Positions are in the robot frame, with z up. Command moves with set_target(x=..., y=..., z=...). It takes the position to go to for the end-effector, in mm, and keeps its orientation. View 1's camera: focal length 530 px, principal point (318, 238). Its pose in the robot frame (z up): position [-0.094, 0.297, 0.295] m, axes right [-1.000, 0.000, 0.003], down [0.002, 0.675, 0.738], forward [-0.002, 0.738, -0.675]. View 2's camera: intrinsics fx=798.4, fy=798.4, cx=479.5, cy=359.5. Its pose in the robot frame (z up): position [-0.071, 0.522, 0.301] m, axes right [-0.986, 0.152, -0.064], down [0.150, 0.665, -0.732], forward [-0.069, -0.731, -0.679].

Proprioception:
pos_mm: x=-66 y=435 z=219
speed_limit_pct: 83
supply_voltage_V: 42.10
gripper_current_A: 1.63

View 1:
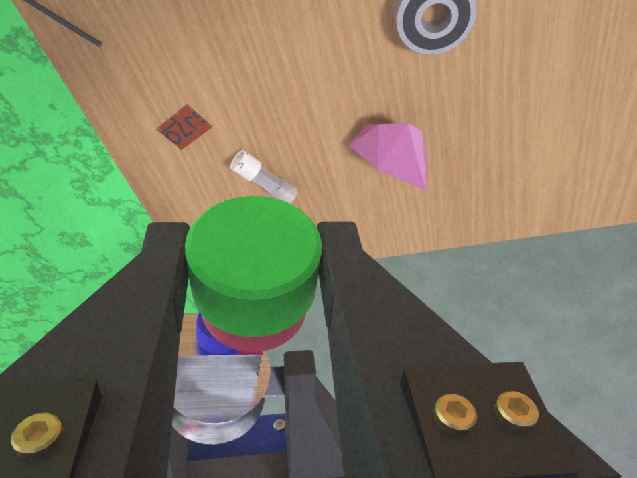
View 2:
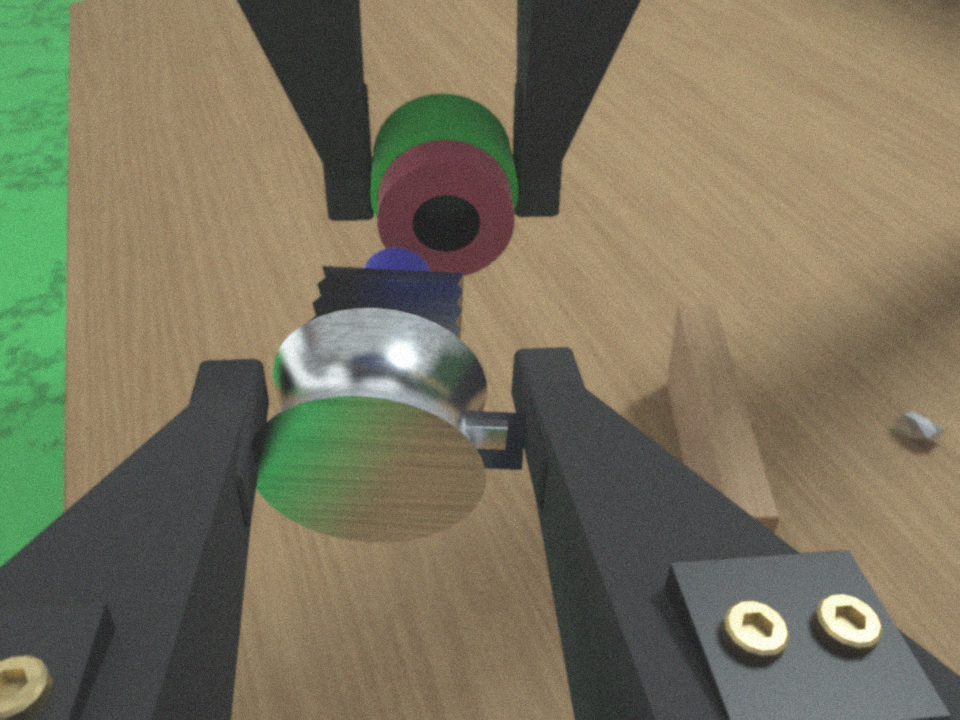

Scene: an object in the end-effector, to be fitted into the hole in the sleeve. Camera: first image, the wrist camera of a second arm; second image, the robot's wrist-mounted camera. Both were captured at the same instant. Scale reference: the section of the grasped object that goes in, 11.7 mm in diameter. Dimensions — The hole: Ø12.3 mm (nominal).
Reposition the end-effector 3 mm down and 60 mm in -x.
set_target(x=-126, y=435, z=216)

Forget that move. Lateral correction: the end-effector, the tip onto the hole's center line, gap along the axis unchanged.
set_target(x=-75, y=436, z=221)
